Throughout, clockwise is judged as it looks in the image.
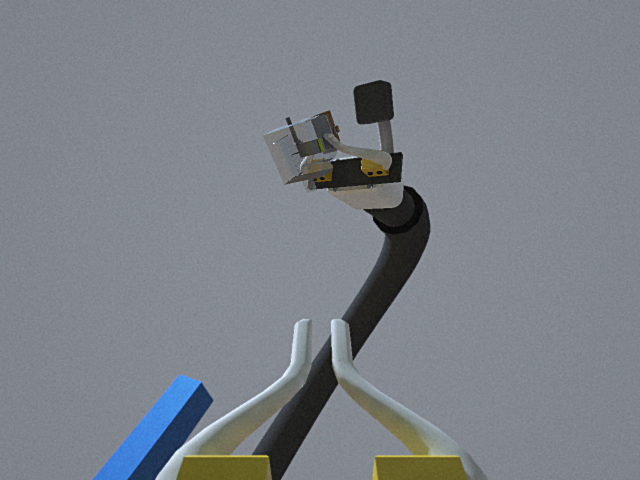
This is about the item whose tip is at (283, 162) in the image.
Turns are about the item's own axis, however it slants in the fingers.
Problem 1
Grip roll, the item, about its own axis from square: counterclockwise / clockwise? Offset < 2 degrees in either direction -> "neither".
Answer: Counterclockwise

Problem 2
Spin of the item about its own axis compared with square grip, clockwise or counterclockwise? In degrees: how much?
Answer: 5 degrees counterclockwise
